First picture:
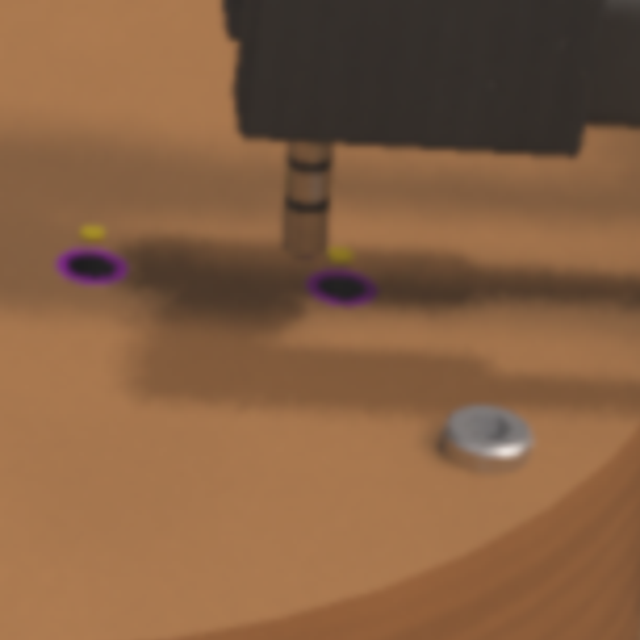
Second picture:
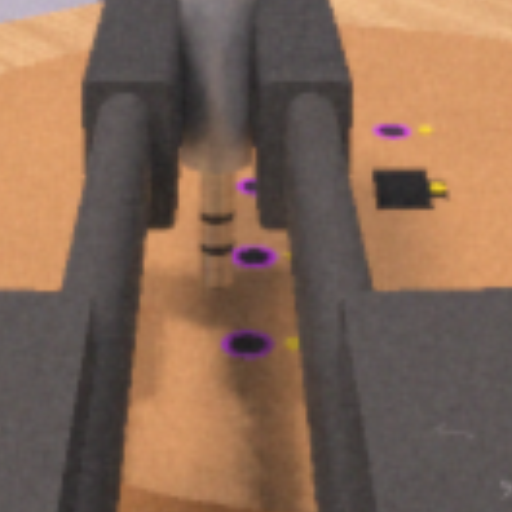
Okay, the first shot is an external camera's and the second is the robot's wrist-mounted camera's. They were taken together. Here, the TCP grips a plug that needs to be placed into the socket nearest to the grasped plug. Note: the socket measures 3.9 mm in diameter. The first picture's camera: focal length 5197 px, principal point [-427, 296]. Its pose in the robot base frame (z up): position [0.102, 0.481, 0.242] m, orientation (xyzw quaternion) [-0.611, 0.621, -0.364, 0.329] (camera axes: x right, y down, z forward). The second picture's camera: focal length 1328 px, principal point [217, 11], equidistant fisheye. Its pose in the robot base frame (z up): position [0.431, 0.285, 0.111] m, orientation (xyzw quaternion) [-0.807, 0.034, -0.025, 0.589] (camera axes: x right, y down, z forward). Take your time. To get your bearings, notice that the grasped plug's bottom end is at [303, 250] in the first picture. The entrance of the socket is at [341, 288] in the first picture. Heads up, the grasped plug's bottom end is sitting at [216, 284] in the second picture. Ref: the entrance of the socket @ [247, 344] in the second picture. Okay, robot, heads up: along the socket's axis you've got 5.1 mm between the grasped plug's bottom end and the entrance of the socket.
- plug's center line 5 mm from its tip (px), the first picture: [307, 193]
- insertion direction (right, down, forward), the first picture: [-0.04, 0.85, 0.52]
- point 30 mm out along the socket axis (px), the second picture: [250, 74]
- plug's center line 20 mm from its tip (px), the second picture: [217, 104]
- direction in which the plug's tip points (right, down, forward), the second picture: [0.00, 0.97, 0.25]
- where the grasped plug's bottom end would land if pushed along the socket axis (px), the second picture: [216, 325]
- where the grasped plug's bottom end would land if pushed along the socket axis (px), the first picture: [296, 307]
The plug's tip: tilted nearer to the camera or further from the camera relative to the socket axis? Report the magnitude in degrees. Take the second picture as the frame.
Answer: 3° nearer
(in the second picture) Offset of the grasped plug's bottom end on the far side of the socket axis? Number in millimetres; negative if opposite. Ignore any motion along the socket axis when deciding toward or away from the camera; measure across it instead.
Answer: +3.7
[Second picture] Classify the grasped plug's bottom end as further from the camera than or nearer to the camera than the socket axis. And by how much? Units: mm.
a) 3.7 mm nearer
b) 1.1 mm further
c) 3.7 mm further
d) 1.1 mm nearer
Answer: c
